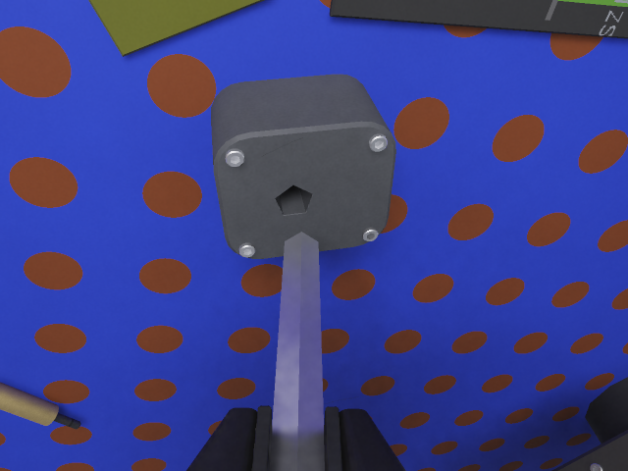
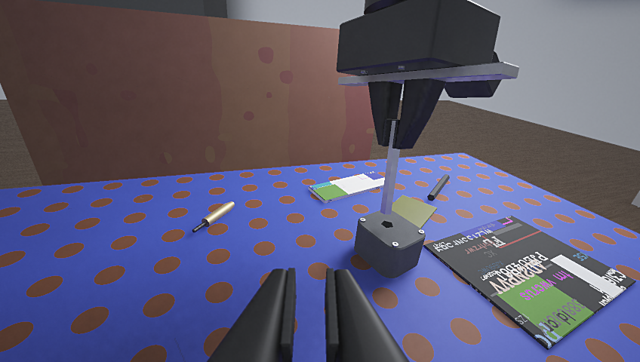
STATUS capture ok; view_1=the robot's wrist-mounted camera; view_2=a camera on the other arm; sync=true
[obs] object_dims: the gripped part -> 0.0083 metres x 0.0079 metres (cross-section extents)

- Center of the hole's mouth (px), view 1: (294, 201)
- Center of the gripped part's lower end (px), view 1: (301, 246)
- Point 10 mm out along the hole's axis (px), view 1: (300, 226)
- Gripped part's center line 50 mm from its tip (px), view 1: (298, 425)
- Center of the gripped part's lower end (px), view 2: (385, 212)
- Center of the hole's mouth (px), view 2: (387, 224)
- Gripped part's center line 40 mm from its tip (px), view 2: (392, 162)
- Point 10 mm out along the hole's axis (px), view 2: (389, 213)
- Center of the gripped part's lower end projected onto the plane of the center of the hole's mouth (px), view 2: (383, 225)
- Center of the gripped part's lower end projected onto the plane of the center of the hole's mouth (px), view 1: (294, 214)
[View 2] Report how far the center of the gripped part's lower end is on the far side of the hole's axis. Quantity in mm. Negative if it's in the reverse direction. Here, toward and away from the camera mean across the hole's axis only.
-3.4
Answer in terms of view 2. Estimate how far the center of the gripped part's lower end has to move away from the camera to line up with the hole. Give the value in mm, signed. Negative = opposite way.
+3.4
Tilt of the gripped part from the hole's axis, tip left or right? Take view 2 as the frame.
Right
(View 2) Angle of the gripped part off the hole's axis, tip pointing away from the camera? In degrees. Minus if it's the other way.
-11
